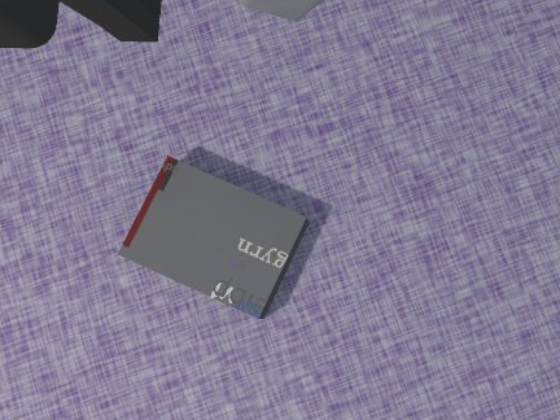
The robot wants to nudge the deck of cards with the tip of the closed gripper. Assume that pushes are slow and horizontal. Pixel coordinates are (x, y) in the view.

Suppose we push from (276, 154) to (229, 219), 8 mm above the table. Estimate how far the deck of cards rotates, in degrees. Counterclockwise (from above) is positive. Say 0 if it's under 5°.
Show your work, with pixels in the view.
In the view, it goes mostly down.
The center of mass is at (216, 237).
The push's line passes through the center of mass.
Pushing down, through the center of mass, slides it with almost no turn.
Answer: 0
